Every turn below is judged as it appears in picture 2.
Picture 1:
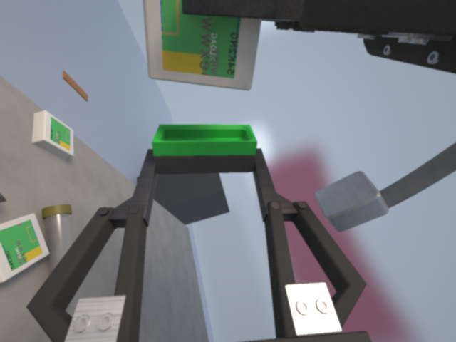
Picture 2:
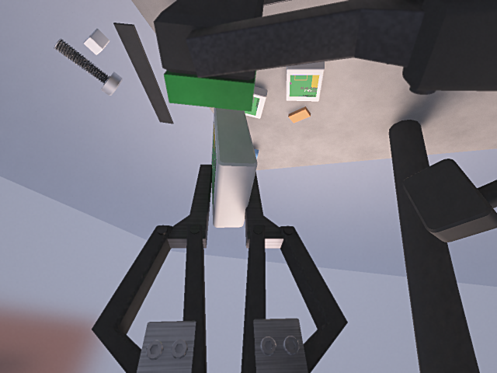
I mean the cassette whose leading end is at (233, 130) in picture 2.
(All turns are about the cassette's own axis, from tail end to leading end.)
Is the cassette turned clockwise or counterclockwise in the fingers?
counterclockwise
